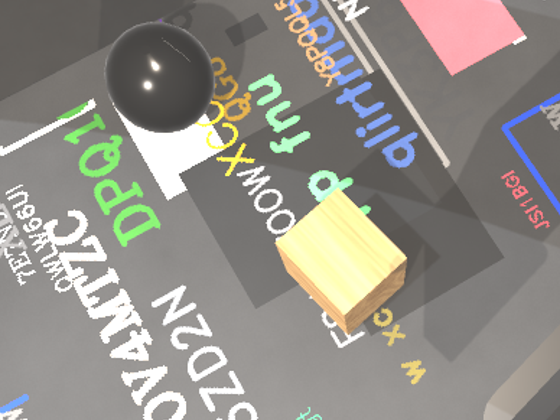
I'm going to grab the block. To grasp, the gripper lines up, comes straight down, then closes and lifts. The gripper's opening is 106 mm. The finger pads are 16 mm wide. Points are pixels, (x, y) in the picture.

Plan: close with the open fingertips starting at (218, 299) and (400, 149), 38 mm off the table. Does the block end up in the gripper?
Yes
